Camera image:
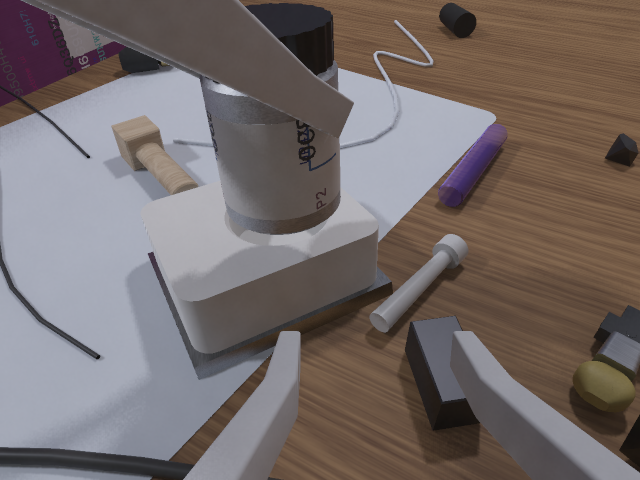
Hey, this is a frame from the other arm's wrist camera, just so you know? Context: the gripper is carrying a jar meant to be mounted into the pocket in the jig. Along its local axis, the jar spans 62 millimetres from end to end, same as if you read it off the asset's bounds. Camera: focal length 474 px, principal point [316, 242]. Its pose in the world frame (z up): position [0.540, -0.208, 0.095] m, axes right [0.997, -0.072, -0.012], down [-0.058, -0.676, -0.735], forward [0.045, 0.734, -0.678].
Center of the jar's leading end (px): [283, 203]
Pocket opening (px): [278, 211]
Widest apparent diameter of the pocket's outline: 100 px
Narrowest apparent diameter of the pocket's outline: 57 px
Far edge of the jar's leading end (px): [280, 177]
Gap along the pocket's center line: 25.8 mm
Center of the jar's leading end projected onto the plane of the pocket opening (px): [289, 257]
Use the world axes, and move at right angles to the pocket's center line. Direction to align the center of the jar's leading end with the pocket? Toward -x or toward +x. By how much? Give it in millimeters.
-x, 4.1 mm
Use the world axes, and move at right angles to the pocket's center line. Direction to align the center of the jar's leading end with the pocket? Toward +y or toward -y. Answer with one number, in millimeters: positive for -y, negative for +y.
-32.3
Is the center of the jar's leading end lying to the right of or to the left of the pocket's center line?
Right
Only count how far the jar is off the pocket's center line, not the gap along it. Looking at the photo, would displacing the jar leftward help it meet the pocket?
Yes
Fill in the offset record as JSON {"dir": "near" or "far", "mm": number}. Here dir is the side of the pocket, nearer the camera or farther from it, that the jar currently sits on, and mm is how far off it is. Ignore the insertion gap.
{"dir": "near", "mm": 32.6}
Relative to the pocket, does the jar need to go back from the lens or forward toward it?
Back from the lens, 32.6 mm.
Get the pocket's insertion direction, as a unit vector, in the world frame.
[0.03, -0.07, -1.00]
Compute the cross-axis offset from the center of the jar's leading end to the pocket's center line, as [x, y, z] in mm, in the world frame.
[-4.1, 32.3, -2.4]
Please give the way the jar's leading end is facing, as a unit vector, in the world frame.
[0.03, -0.07, -1.00]
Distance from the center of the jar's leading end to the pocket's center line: 32.7 mm
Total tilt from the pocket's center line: 0 degrees
